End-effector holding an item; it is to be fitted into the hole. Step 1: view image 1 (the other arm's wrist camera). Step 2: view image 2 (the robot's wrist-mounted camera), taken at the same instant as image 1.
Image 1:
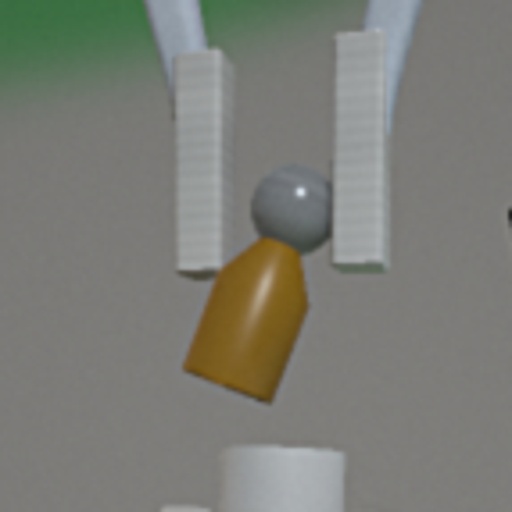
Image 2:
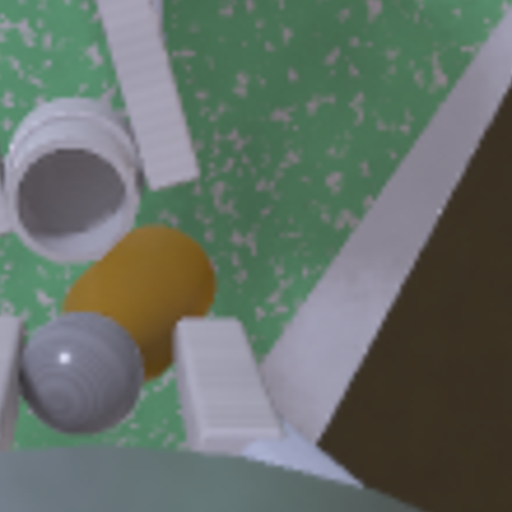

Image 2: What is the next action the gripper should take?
Swing the item's rear end 20° right, pivoting on its leading end. Shift the item 14.0 mm left and 9.0 mm closer to the camera. Then guide it straight in.
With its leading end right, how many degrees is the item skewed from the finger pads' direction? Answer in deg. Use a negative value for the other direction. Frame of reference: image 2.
+20
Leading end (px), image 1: (226, 388)
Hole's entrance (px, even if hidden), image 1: (283, 451)
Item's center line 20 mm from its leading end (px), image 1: (265, 287)
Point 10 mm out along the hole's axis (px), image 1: (285, 394)
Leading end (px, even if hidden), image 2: (161, 279)
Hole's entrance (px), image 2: (71, 202)
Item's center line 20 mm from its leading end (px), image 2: (119, 329)
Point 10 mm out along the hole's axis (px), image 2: (70, 222)
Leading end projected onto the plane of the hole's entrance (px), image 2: (157, 251)
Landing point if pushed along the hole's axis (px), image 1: (224, 453)
